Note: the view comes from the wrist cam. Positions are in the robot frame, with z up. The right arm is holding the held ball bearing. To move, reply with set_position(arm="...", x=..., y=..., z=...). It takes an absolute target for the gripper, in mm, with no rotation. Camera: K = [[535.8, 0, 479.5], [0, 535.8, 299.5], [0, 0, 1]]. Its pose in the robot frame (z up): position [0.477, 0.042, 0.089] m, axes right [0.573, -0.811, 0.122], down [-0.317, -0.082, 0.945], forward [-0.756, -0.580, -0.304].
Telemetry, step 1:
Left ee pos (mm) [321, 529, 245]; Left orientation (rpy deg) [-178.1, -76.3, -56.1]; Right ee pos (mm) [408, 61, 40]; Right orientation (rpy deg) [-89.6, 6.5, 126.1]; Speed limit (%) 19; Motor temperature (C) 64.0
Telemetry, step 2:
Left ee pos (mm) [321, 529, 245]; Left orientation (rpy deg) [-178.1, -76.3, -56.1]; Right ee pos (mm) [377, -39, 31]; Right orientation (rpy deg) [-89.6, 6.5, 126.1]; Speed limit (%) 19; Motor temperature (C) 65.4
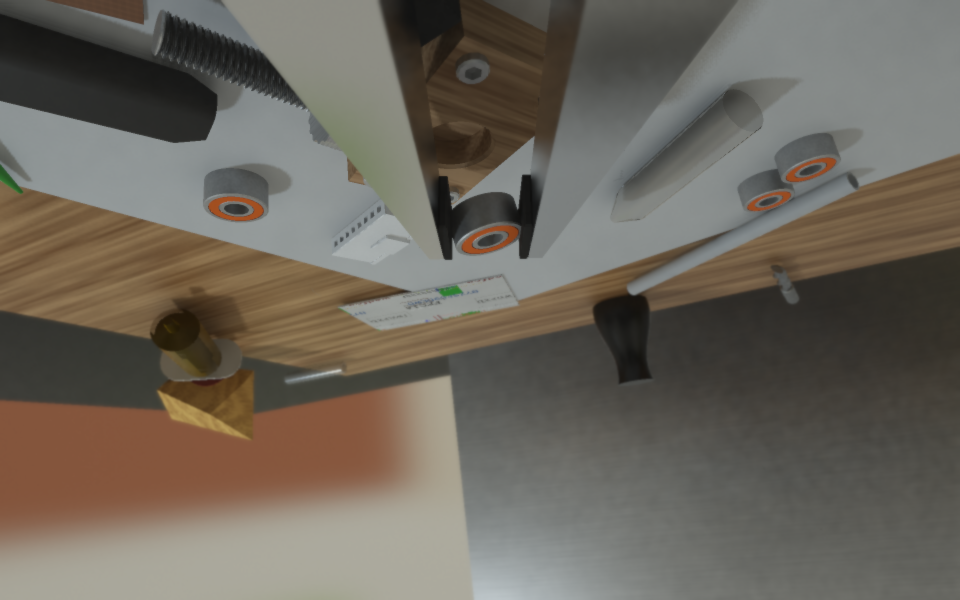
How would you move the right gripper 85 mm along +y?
set_position(arm="right", x=377, y=46, z=31)
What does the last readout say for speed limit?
19%
